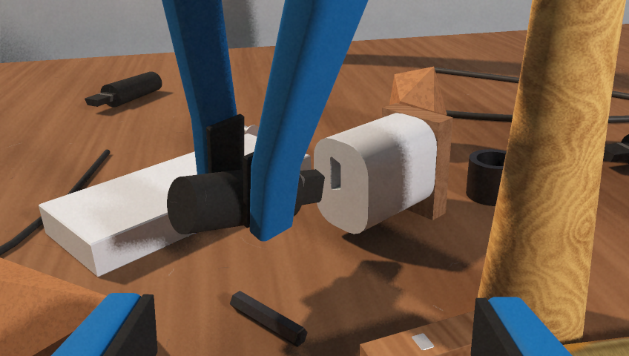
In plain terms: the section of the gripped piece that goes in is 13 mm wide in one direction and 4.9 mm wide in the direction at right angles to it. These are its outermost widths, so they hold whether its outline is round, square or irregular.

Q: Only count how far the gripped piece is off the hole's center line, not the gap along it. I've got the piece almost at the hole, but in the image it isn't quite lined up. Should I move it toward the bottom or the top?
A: top

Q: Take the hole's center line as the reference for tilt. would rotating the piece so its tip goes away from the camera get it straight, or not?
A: no

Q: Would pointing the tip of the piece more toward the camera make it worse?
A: No

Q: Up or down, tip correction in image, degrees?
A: Up 10°
